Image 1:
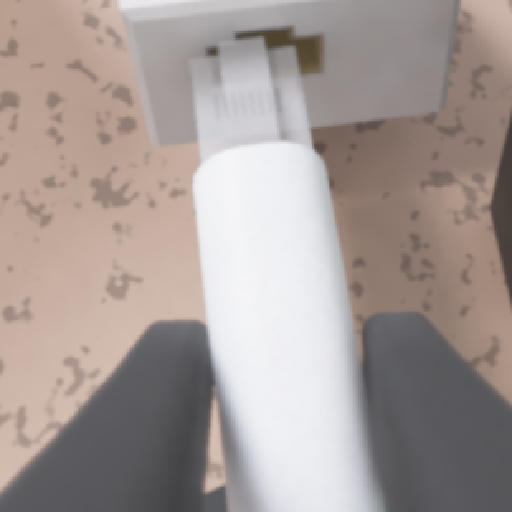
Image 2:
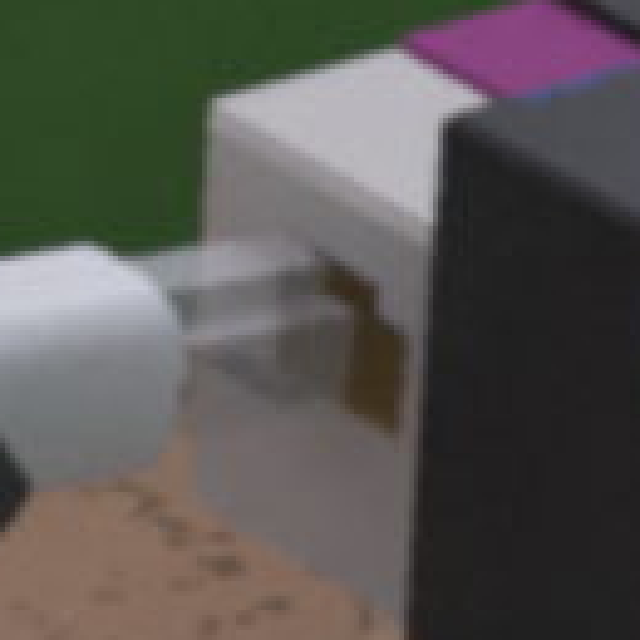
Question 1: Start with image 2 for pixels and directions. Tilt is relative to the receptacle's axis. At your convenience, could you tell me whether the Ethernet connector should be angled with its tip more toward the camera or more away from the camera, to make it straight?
Toward
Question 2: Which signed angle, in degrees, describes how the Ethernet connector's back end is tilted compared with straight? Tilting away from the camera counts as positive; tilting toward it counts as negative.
-3°
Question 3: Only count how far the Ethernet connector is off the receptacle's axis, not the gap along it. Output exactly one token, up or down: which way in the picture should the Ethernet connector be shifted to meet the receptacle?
down
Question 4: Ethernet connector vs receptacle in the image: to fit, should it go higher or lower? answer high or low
low
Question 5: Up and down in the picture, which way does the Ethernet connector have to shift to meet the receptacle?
Down
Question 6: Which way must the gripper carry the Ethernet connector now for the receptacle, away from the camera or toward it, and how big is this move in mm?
Toward the camera, 2 mm.
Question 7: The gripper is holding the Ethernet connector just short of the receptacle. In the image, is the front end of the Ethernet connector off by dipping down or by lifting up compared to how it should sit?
down
